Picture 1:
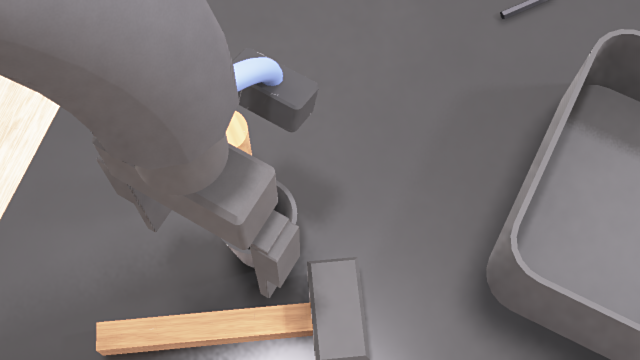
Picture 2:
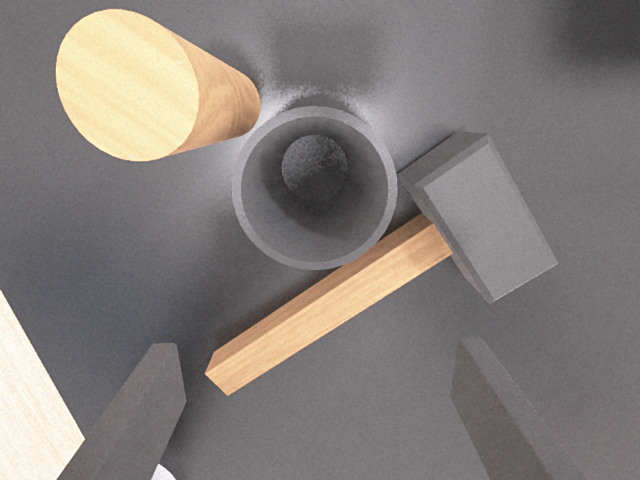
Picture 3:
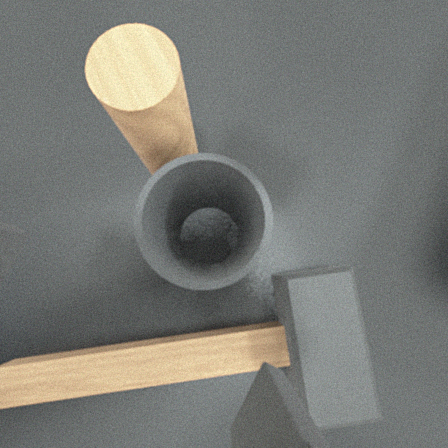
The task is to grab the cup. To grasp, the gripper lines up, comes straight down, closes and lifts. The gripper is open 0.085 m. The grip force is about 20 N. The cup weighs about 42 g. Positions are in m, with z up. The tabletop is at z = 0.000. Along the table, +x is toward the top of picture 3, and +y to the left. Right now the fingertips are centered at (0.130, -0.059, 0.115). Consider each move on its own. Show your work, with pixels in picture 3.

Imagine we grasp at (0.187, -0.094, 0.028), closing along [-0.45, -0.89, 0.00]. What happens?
Open fingertips: (167, 173) and (295, 237)
Their height above the table: 0.028 m
Way in: a finger hits the cylinder at (120, 109).
Answer: A finger hits the cylinder on the way in.

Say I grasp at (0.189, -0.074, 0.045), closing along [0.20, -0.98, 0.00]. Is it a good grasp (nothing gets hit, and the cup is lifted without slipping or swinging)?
Open fingertips: (118, 211) and (272, 180)
Their height above the table: 0.045 m
Way in: clear.
The fingers overlap it by 0.027 m from their tips.
Width at the pads: 0.060 m
Once gripped, the pads press on it about 5° from head-on.
Weight: about 42 g
Center of mass: (207, 230), 0.020 m horizontally from the middle of where it's gripped
The pads can hold that.
Answer: Yes.

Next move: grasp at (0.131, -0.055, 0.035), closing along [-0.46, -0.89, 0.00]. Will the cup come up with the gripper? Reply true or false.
Open fingertips: (93, 267) and (229, 340)
Their height above the table: 0.035 m
Way in: clear.
Between the pads: nothing. They close 0.004 m to the side of it.
Answer: false
